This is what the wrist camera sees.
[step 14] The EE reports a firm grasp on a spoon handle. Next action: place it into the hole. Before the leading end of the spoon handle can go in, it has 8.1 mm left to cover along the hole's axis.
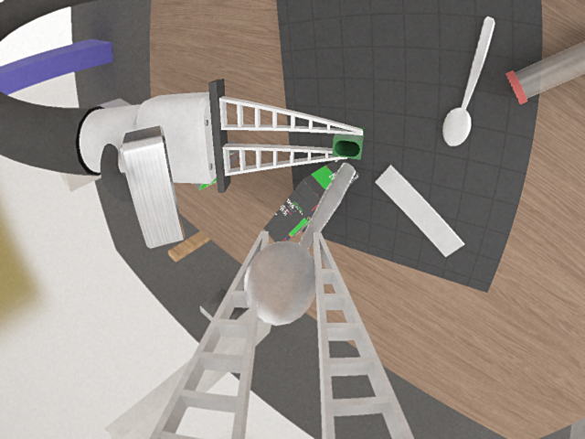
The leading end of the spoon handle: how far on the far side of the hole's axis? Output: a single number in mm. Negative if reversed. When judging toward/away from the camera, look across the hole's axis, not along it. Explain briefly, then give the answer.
Leading end at [349, 166], hole at [347, 148]
Gap along the axis ≈ 8.1 mm
Pushed straight in, it lands at [350, 162]
Its miss has a component of 12.4 px to the far side
Scale that way ≈ 1.31 px/mm
Offset = 12.4 / 1.31 = 9.5 mm
Answer: +9.5

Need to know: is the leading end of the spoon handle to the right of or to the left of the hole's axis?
right

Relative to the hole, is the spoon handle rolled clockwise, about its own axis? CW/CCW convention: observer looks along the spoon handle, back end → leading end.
yes

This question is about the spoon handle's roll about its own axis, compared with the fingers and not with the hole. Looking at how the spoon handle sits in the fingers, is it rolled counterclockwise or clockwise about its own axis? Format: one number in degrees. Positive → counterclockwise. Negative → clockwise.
-29

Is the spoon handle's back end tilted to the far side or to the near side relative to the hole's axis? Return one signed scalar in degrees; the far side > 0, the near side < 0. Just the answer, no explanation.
+1

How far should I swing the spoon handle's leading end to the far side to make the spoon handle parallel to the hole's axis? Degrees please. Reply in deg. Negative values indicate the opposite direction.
+1

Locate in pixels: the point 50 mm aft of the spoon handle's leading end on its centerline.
[331, 198]

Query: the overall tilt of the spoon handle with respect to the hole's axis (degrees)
7°
